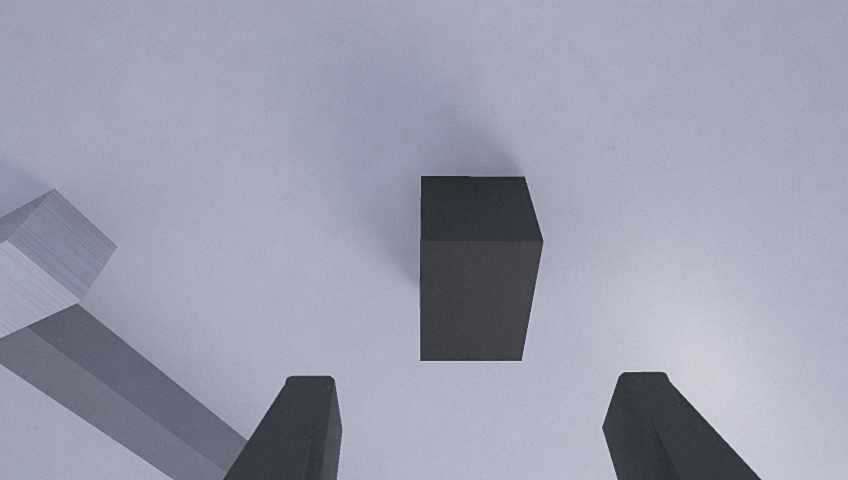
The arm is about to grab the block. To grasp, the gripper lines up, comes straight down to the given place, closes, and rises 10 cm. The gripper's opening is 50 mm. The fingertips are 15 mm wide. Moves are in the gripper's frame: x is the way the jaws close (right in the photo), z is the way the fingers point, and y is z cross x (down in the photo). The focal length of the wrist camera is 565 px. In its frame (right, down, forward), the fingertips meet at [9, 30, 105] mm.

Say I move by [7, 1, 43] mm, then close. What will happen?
It's held firmly, and lifts cleanly.

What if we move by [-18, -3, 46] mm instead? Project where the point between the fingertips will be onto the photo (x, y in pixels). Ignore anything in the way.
[384, 238]

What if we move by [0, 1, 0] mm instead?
[474, 406]

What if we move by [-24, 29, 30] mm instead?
[365, 375]

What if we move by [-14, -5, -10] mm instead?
[397, 433]
